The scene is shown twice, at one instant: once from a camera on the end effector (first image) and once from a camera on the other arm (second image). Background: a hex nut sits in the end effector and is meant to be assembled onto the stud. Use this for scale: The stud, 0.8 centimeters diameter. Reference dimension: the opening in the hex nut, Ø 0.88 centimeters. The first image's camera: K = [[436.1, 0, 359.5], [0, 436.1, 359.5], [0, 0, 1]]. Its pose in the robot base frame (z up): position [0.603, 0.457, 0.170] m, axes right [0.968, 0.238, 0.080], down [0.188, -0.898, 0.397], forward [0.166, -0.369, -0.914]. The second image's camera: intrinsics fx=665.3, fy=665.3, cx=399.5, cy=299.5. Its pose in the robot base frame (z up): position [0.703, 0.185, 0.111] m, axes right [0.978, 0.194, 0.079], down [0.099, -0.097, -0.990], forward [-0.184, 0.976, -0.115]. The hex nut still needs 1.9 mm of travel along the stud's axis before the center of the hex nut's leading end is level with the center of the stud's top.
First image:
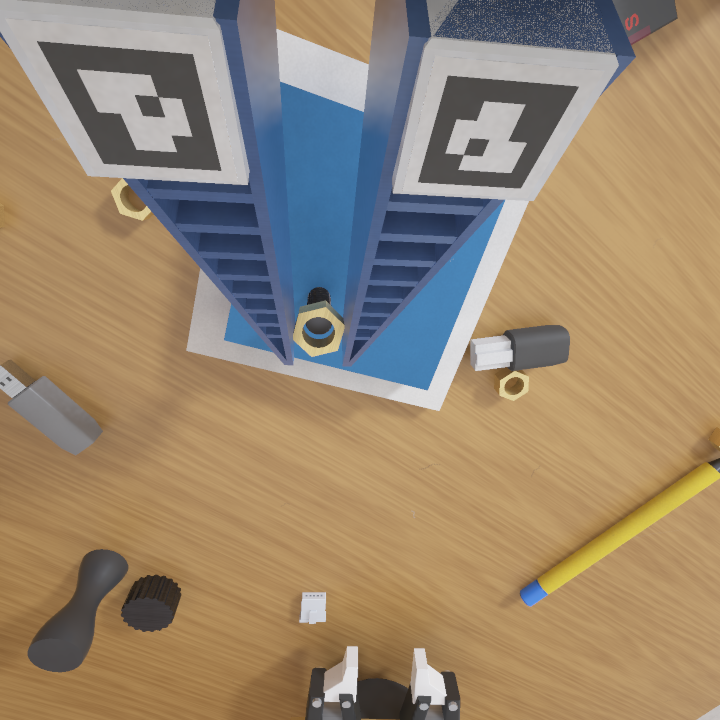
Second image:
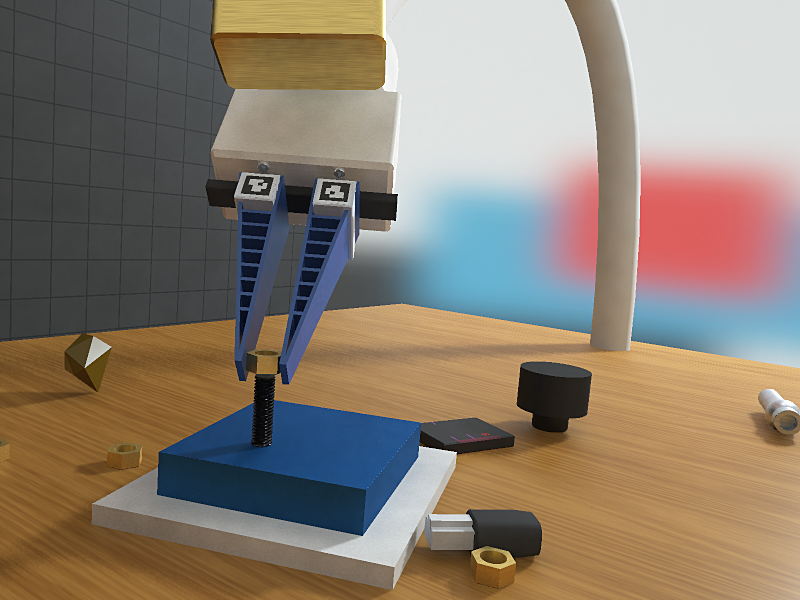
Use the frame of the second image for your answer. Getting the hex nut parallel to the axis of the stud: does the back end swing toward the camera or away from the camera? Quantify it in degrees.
0°
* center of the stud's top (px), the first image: (318, 322)
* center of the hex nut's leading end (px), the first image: (318, 324)
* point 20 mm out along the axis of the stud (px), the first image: (318, 348)
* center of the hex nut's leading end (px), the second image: (265, 370)
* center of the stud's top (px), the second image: (265, 375)
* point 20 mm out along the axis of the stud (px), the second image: (268, 323)
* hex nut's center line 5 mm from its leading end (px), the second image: (266, 357)
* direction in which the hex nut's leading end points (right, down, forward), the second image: [-0.08, 0.99, 0.11]
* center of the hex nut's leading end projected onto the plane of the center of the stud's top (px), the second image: (265, 375)
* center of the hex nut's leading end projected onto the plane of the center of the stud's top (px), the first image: (318, 322)
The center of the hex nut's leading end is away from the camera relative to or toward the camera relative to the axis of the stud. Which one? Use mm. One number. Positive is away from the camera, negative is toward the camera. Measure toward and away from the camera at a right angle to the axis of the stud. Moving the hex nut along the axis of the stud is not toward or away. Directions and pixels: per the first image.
0
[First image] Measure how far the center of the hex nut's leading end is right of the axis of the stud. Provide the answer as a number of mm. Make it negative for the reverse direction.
0
